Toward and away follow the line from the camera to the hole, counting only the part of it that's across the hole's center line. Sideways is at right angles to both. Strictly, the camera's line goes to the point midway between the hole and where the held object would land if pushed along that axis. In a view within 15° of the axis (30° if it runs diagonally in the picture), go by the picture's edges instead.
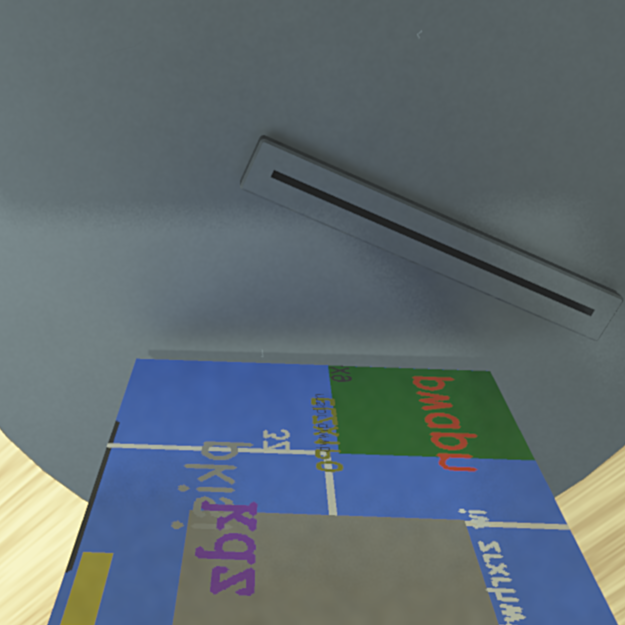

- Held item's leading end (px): (312, 366)
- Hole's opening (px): (438, 245)
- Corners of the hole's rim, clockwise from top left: (280, 172), (589, 307), (585, 314), (277, 180)
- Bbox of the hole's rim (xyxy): [277, 172, 589, 314]
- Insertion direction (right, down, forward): [-0.02, -0.35, 0.94]
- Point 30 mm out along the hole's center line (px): (494, 329)
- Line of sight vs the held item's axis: 28°
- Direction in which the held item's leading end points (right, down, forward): [0.02, -0.36, 0.93]
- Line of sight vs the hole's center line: 23°
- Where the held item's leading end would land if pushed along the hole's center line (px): (311, 358)
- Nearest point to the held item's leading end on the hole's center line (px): (442, 251)

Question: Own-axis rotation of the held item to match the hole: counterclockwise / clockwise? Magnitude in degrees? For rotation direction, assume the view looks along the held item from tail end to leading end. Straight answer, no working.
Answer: Clockwise, 23°

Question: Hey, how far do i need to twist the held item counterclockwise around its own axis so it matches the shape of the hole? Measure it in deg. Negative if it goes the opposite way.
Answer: -23

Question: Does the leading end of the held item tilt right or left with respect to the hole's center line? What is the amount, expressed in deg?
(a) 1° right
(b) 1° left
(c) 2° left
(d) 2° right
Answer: d

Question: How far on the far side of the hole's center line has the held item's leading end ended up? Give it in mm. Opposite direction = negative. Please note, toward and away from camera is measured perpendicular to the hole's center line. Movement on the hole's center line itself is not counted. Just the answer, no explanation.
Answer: 10.3

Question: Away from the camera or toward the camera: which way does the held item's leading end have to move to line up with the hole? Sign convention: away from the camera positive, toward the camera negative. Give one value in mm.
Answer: -10.3
